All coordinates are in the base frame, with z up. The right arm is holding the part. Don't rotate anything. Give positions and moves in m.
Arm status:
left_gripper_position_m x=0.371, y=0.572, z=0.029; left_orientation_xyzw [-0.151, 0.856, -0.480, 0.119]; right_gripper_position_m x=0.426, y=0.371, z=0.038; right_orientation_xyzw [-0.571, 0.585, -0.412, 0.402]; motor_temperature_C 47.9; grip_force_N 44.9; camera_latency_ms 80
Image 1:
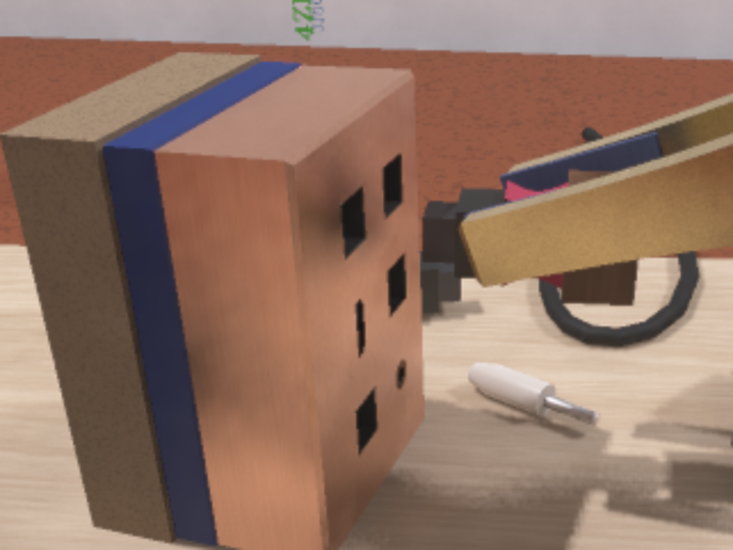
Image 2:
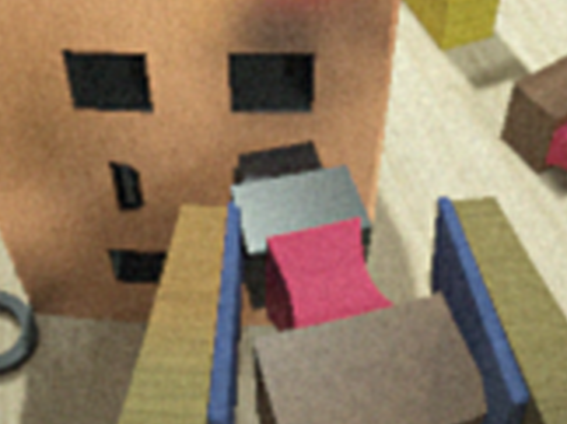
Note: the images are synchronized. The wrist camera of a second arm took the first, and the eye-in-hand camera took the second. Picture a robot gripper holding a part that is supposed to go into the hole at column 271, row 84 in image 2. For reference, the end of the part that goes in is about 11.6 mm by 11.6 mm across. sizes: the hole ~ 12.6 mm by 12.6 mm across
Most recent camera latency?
80 ms
